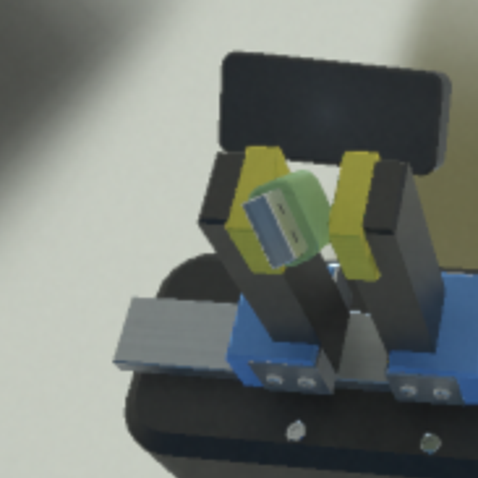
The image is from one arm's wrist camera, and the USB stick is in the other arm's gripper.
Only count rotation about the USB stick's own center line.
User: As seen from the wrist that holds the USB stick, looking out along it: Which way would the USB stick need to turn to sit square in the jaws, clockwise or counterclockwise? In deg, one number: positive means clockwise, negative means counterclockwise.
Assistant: -26

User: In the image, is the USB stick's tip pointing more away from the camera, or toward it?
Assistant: Toward
